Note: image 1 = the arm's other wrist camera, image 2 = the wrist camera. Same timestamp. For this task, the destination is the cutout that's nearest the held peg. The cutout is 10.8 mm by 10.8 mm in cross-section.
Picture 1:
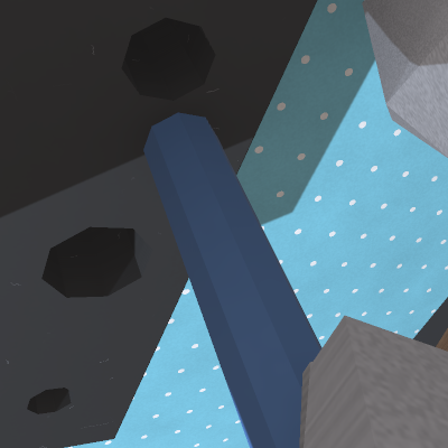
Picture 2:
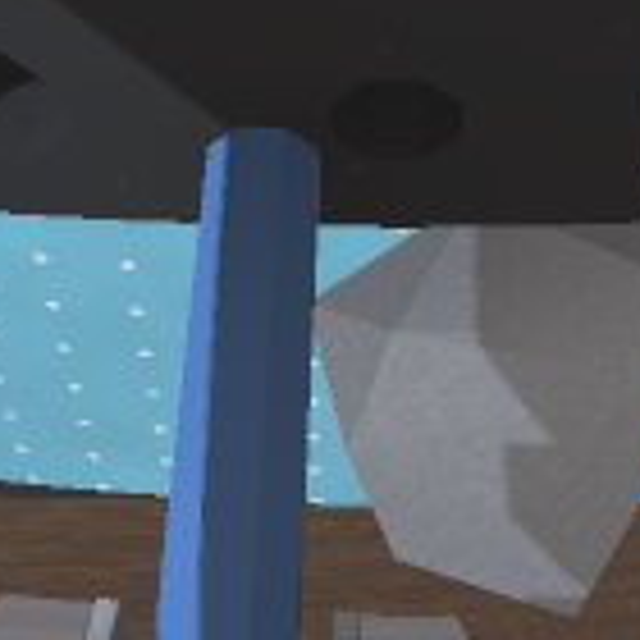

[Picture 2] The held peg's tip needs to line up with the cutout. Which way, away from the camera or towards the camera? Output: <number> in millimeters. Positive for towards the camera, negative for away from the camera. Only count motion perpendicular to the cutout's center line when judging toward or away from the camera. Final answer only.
+6
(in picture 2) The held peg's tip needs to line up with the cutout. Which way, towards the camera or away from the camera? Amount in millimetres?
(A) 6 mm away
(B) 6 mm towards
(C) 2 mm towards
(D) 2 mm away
B
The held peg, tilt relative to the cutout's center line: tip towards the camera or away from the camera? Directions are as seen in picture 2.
Away
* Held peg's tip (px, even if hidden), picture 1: (180, 140)
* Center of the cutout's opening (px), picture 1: (169, 61)
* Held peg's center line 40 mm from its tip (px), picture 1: (283, 382)
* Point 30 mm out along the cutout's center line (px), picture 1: (254, 225)
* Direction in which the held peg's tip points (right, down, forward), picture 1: [-0.41, -0.66, 0.63]
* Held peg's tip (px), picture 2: (265, 157)
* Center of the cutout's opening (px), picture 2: (396, 120)
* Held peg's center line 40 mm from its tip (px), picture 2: (233, 574)
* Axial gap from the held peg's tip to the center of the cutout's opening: 0 mm
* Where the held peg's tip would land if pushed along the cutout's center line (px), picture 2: (265, 154)
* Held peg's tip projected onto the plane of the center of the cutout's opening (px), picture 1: (179, 139)
